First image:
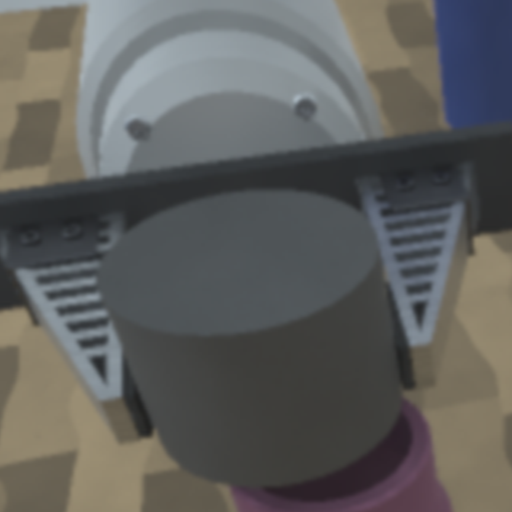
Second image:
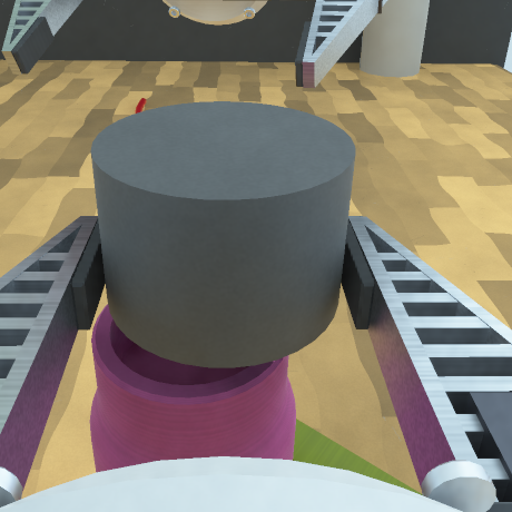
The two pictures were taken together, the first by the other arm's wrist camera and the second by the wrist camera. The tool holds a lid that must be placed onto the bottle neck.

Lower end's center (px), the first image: [281, 406]
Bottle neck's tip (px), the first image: [327, 443]
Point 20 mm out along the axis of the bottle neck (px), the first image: [306, 357]
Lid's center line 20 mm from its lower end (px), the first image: [256, 312]
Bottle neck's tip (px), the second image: [191, 323]
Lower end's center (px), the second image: [223, 284]
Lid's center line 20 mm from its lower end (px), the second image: [223, 194]
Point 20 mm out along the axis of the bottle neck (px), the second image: [189, 240]
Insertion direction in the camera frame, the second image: [-0.01, 0.90, 0.43]
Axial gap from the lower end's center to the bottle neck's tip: 10.1 mm
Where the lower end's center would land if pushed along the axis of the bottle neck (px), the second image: [223, 325]
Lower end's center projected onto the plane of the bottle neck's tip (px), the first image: [293, 447]
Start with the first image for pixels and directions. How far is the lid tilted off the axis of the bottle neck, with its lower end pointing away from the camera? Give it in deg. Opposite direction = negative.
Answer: 0
